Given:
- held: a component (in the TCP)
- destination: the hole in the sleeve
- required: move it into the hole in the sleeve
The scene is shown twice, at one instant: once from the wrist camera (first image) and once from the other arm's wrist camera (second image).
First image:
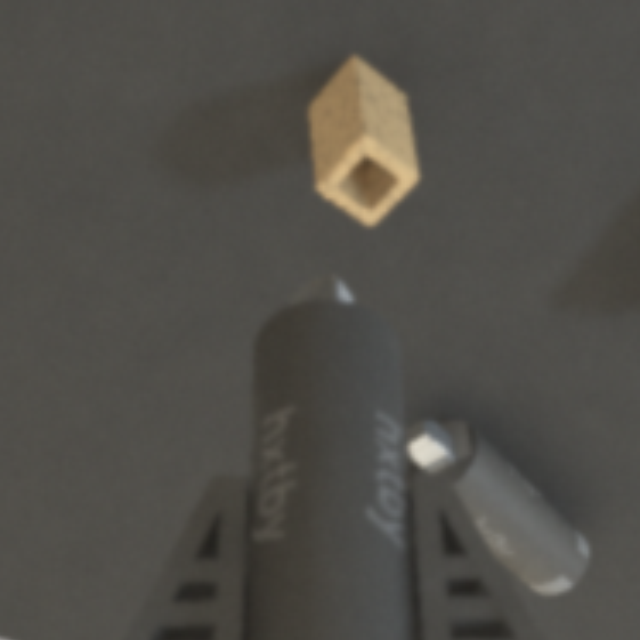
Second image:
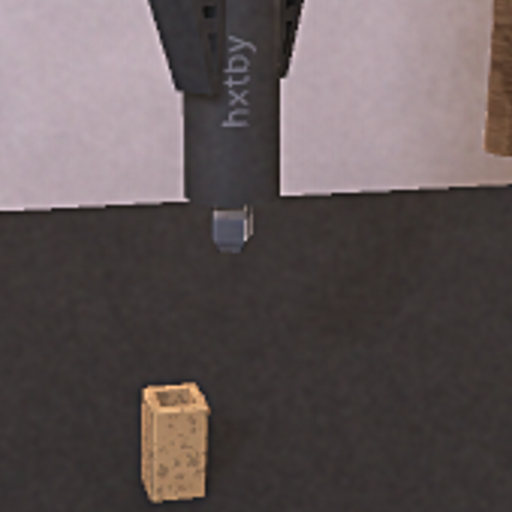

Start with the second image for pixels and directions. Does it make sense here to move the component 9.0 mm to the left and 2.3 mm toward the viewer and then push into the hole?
Not yet. Swing the component's tail end 4.0 deg toward the viewer, pivoting on its tip. Twist it 23.4 deg anticlockwise, as seen from its tail end. Then make that move, and push it straight in.
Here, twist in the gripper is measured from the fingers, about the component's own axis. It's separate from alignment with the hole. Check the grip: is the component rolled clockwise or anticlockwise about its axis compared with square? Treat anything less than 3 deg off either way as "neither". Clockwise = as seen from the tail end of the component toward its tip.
anticlockwise
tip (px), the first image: [325, 291]
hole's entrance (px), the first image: [367, 184]
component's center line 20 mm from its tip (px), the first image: [328, 434]
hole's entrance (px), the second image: [175, 397]
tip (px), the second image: [231, 249]
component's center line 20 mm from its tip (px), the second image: [231, 131]
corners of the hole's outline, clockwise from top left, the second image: [153, 390], [188, 387], [197, 403], [161, 406]
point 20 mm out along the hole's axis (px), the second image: [177, 289]
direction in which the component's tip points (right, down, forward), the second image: [0.06, 0.96, 0.26]
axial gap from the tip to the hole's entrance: 26.6 mm
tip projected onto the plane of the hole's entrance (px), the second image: [226, 392]
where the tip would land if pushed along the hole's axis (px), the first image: [312, 144]
